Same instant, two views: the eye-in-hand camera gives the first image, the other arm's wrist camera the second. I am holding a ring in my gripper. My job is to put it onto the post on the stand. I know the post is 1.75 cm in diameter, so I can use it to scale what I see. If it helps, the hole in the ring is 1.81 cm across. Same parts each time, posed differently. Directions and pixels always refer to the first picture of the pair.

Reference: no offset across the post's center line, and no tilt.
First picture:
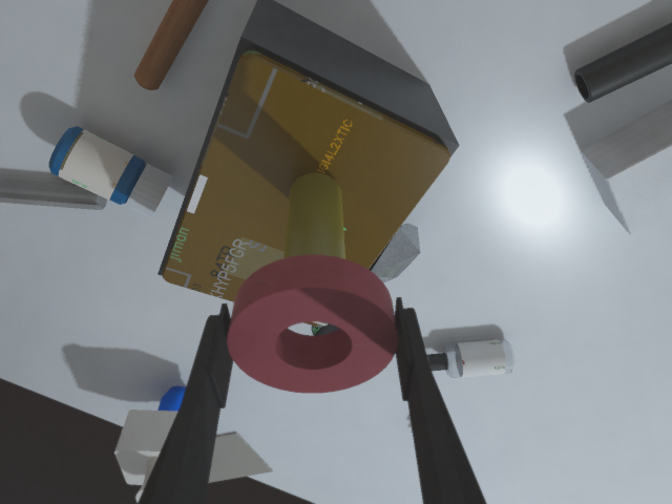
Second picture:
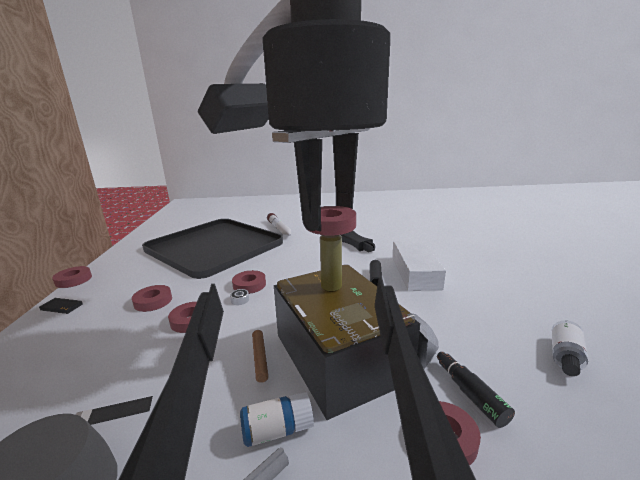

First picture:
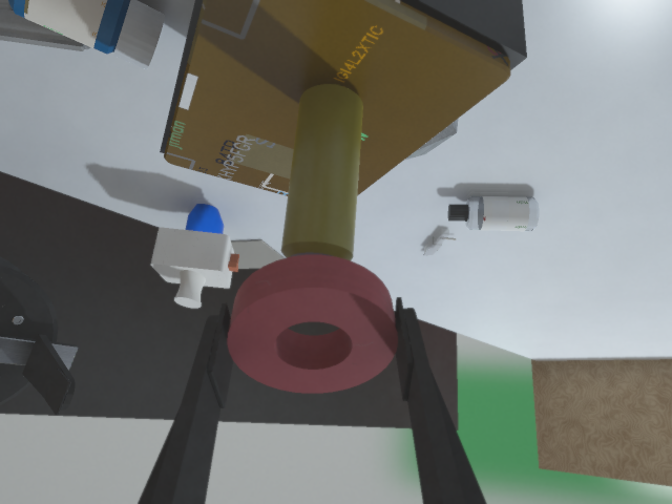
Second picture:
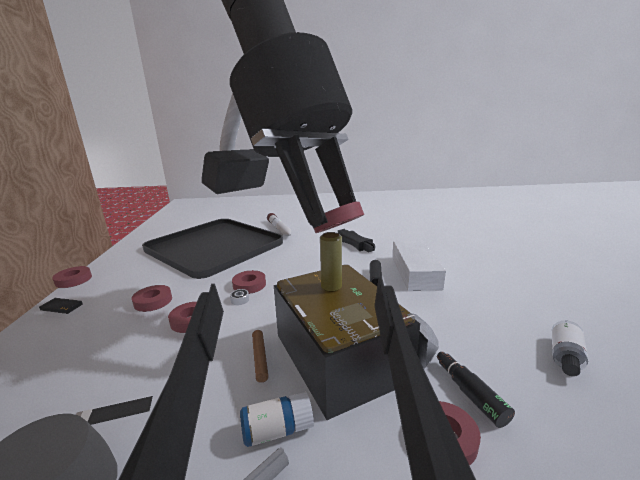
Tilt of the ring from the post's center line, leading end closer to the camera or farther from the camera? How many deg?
30 deg farther
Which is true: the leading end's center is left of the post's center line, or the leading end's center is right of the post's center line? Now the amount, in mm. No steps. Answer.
0.6 mm right
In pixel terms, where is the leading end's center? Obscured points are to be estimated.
(314, 312)
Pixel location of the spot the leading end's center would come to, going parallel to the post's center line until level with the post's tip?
(317, 272)

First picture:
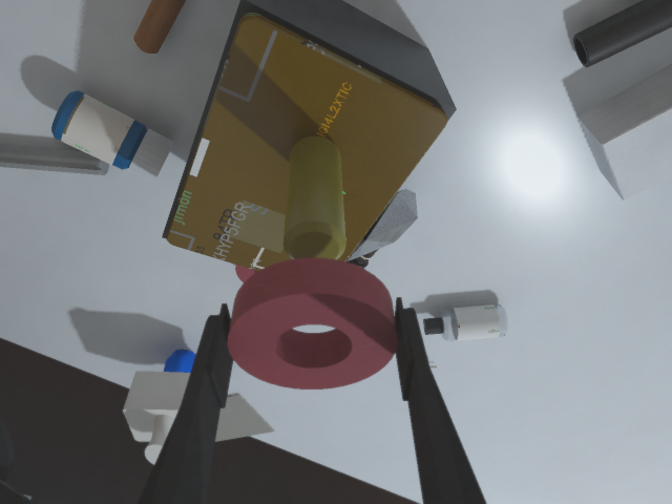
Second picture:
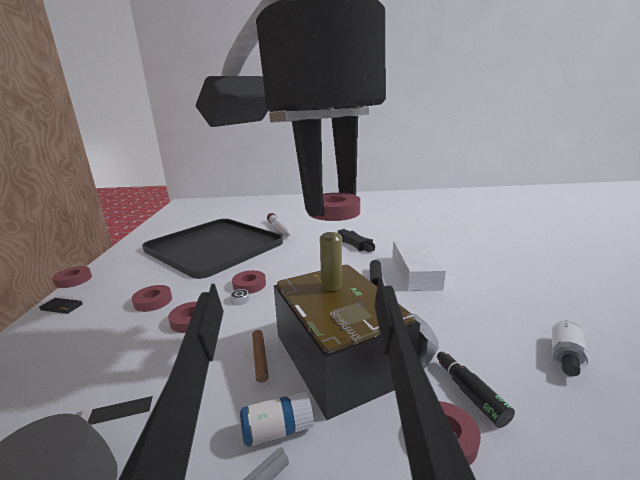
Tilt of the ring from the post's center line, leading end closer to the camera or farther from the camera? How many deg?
0 deg
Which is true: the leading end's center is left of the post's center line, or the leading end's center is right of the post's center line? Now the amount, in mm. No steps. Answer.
0.0 mm
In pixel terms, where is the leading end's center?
(313, 311)
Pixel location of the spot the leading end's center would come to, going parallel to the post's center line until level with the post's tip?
(314, 258)

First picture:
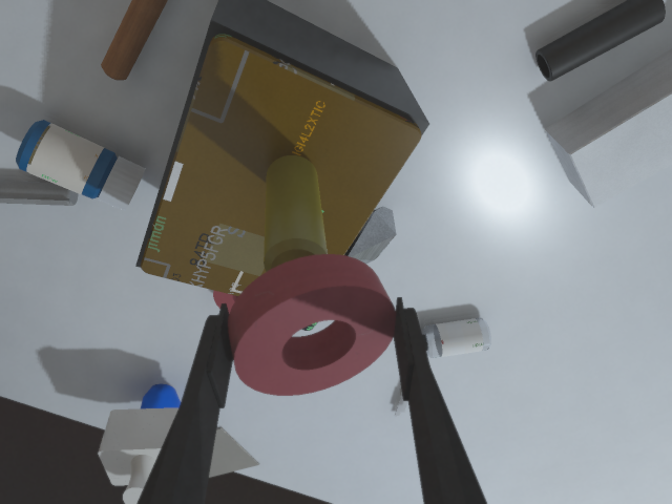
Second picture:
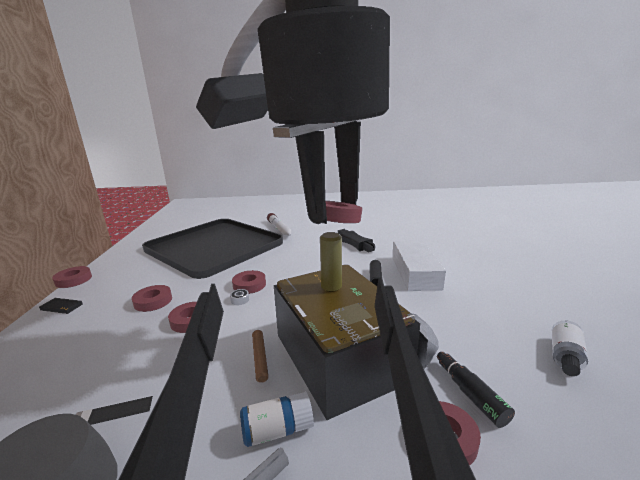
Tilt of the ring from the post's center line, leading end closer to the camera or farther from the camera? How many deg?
1 deg closer
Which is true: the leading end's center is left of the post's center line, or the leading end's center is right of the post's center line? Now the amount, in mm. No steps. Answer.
2.3 mm right
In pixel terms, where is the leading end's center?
(307, 312)
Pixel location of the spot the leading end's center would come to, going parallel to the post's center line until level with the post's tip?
(305, 274)

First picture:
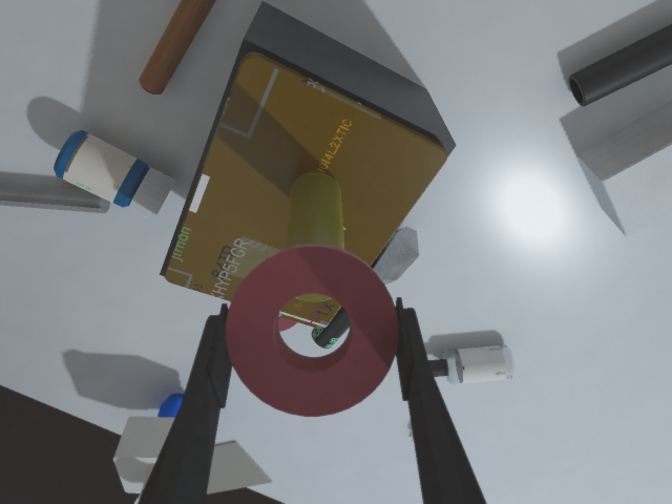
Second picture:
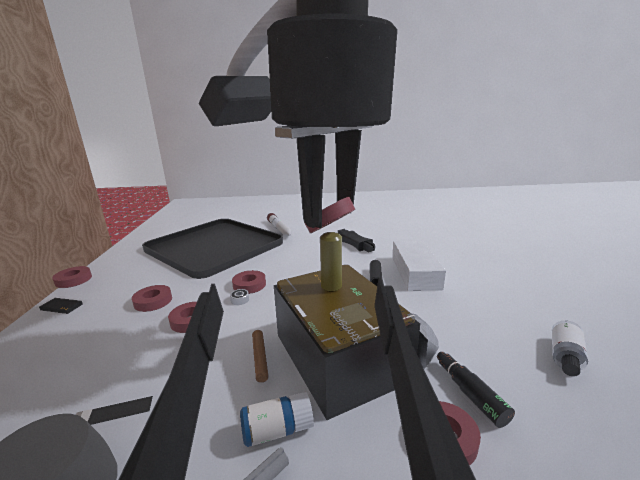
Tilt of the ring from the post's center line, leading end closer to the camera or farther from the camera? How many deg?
34 deg farther
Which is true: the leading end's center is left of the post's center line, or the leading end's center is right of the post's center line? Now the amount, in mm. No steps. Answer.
0.2 mm right
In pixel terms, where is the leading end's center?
(314, 321)
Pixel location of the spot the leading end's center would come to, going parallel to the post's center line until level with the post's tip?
(314, 290)
